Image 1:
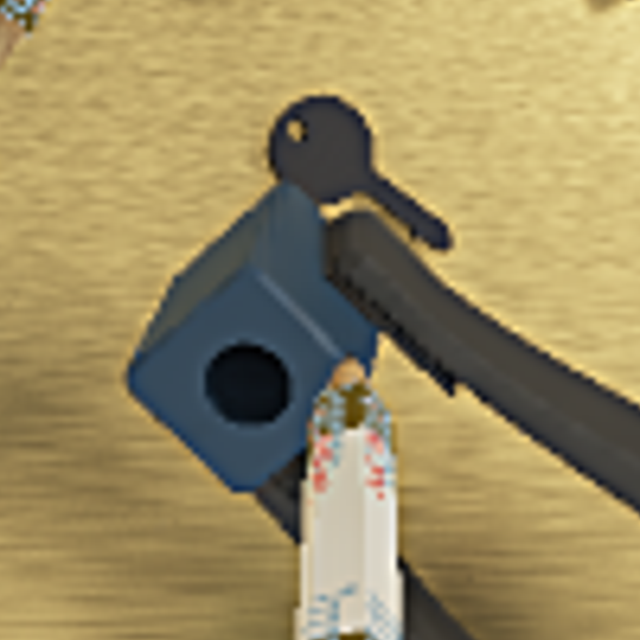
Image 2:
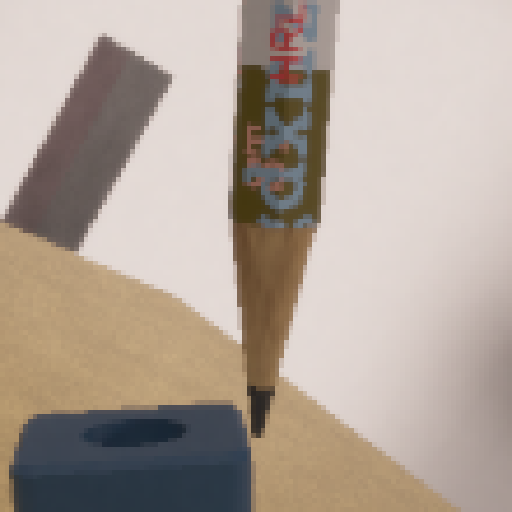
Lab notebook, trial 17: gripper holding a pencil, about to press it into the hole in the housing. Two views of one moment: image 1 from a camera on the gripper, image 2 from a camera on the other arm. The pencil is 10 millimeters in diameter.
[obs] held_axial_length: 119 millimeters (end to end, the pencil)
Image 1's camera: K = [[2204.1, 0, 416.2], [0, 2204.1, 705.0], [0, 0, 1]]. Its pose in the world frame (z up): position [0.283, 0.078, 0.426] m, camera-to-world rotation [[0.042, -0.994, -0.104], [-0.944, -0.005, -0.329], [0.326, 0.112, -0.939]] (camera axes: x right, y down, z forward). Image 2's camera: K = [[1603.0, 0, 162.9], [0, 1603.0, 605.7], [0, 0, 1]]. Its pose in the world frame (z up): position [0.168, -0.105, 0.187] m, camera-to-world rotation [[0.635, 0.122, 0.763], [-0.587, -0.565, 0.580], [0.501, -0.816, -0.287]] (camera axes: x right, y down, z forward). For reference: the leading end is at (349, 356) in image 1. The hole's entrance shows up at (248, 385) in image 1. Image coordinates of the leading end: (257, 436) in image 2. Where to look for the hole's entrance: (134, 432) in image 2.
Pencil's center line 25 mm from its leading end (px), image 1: (349, 429)
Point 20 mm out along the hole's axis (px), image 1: (222, 451)
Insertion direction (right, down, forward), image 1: [0.08, -0.52, 0.85]
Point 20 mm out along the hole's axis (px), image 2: (120, 241)
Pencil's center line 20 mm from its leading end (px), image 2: (271, 239)
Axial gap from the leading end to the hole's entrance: 0.0002 m
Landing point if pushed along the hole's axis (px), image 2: (257, 438)
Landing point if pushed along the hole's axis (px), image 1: (350, 355)
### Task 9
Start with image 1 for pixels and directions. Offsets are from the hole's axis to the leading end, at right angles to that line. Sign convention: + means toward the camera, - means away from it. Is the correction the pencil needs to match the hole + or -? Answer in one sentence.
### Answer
The correction is -.
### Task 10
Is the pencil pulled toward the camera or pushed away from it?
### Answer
pulled
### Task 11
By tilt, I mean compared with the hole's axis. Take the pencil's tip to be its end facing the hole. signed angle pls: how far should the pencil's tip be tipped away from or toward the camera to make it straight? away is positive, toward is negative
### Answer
-5°
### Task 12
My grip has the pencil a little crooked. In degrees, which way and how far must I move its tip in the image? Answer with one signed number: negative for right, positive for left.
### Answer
-5°
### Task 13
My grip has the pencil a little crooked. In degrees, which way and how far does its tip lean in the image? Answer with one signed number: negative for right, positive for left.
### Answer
5°
